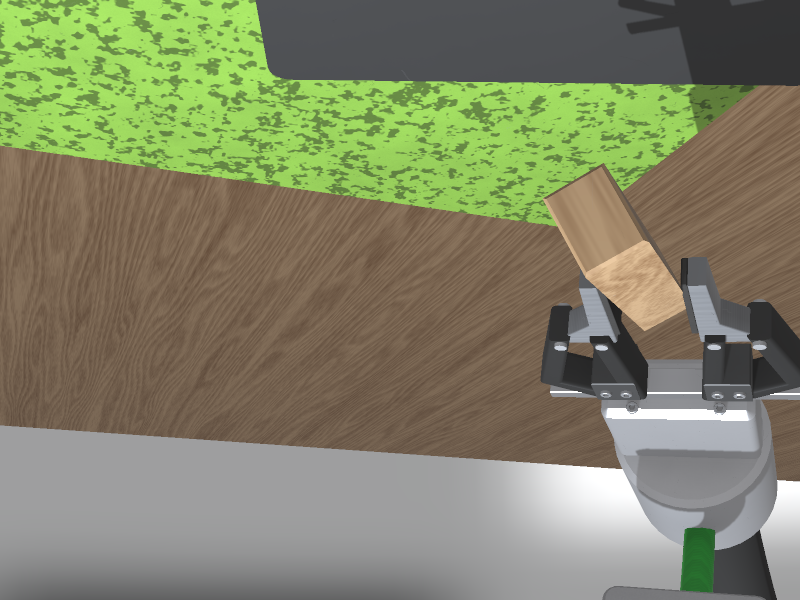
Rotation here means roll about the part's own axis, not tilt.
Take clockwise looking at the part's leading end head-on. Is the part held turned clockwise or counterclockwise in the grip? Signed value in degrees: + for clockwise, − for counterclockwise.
-28
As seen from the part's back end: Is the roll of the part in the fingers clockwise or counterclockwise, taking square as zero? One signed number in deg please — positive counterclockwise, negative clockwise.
-28
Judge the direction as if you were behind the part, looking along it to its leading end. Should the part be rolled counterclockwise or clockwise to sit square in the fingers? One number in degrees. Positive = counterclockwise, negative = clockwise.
28
